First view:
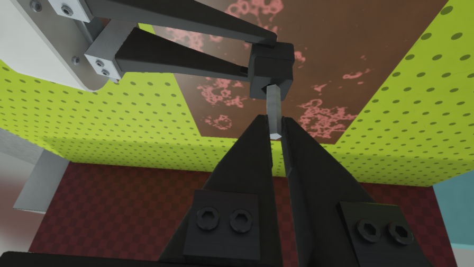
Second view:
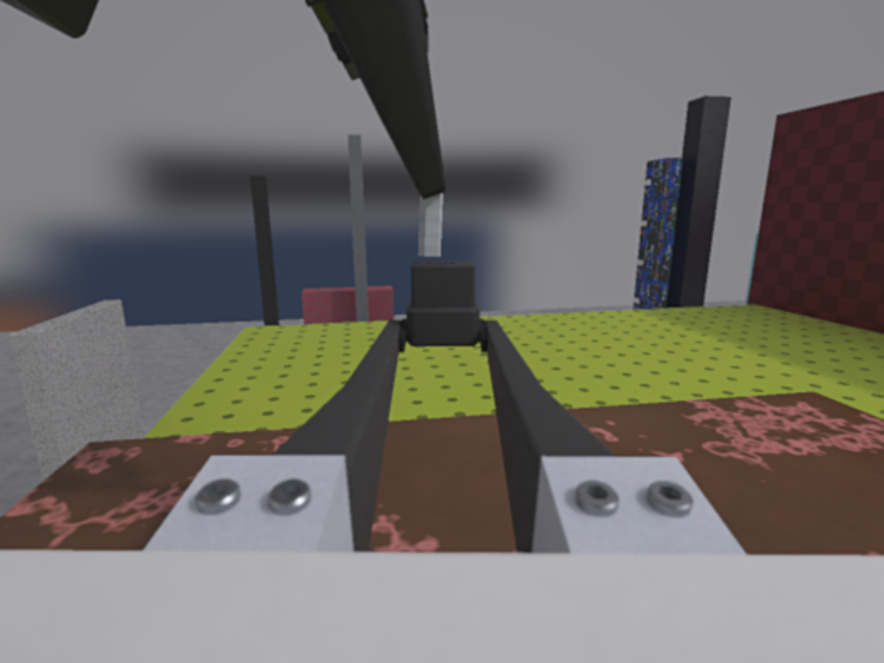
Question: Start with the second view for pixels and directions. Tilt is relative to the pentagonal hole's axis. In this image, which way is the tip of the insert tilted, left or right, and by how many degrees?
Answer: Left, 3 degrees

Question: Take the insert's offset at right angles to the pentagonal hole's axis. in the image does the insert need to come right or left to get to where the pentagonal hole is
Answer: right

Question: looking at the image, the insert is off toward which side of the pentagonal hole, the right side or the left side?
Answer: the left side
